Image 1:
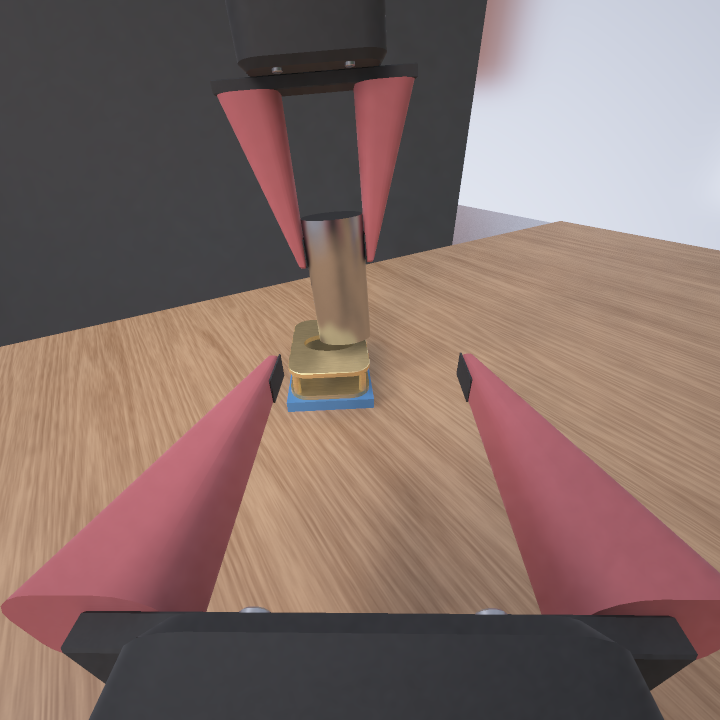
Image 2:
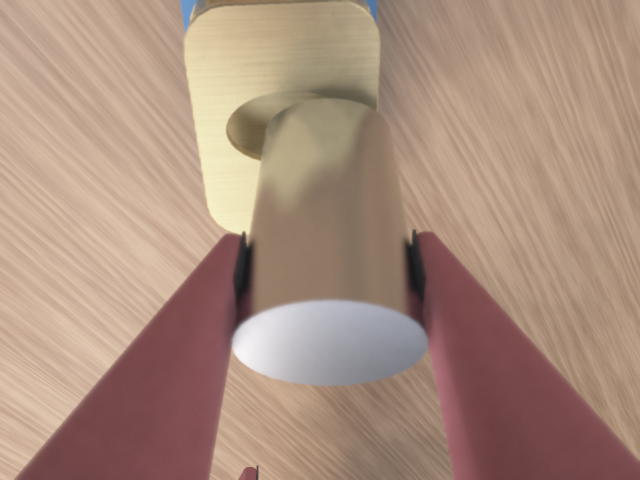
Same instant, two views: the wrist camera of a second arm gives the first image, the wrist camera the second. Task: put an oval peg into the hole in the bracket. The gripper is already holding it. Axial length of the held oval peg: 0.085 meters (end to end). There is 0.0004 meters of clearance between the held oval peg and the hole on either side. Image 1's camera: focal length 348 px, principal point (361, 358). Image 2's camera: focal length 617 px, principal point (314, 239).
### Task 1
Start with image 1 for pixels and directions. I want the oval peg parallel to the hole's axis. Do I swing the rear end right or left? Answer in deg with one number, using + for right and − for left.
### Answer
4

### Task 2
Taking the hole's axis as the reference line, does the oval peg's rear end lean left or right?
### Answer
left

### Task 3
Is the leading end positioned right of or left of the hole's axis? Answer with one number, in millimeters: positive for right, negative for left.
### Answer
12

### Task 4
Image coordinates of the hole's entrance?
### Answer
(329, 342)

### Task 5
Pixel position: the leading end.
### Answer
(345, 336)

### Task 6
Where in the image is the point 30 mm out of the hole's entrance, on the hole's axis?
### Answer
(328, 305)

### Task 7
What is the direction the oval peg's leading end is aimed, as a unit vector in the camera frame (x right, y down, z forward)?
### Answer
[0.07, 0.83, 0.55]

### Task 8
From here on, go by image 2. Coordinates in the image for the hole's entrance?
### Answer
(289, 129)

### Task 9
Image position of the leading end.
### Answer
(327, 135)

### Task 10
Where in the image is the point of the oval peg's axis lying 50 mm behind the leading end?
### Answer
(328, 235)

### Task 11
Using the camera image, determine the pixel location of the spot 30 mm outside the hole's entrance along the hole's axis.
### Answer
(292, 180)

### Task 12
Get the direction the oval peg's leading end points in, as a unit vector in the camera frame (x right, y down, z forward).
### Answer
[0.01, -0.61, 0.79]

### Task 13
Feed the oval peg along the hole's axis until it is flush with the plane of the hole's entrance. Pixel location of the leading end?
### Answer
(326, 128)

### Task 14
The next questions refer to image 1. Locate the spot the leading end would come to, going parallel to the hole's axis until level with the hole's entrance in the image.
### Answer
(345, 341)

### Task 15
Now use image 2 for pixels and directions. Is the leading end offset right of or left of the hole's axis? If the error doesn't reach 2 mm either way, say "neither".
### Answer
right

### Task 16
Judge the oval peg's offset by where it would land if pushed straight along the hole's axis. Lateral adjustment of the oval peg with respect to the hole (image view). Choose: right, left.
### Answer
Left

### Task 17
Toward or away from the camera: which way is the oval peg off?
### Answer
Away from the camera
